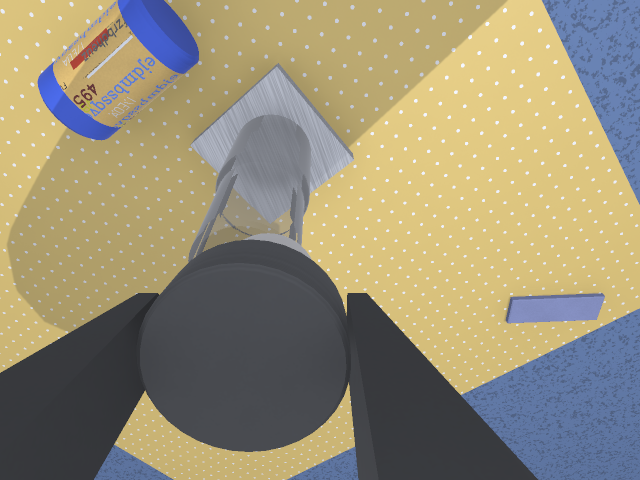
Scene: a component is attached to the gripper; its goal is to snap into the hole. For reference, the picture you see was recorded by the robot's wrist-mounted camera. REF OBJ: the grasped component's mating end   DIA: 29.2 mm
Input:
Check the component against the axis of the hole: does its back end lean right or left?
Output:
Left
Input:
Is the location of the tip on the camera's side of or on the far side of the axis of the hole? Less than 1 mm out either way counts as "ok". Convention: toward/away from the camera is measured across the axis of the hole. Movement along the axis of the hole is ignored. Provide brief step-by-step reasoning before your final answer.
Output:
Tip at (269, 278), hole at (244, 268)
Gap along the axis ≈ 7.9 mm
Pushed straight in, it lands at (271, 262)
Its miss has a component of 11.0 px towards the camera
Scale that way ≈ 2.71 px/mm
Offset = 11.0 / 2.71 = 4.1 mm
=> Camera's side
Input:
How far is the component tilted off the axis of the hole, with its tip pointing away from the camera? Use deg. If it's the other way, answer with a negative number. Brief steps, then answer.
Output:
If it were straight, the component would be seen about 36° from end-on
It's seen about 22° from end-on
Its back end leans 36 - 22 = 14° towards the camera, so its tip points away from the camera
=> 14
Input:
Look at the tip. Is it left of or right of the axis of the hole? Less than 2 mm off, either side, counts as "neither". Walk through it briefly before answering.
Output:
Tip at (269, 278), hole at (244, 268)
Gap along the axis ≈ 7.9 mm
Pushed straight in, it lands at (271, 262)
Its miss has a component of 25.7 px right
Scale that way ≈ 3.33 px/mm
Offset = 25.7 / 3.33 = 7.7 mm
=> Right
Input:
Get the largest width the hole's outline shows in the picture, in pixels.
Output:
98 px
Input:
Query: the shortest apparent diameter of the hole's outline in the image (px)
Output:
79 px
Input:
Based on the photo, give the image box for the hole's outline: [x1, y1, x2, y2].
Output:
[195, 226, 293, 306]
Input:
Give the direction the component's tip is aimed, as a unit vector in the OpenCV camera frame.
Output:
[0.00, -0.29, 0.96]
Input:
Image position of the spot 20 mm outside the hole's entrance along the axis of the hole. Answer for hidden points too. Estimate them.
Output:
(234, 311)
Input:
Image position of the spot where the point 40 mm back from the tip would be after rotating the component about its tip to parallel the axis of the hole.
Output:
(252, 390)
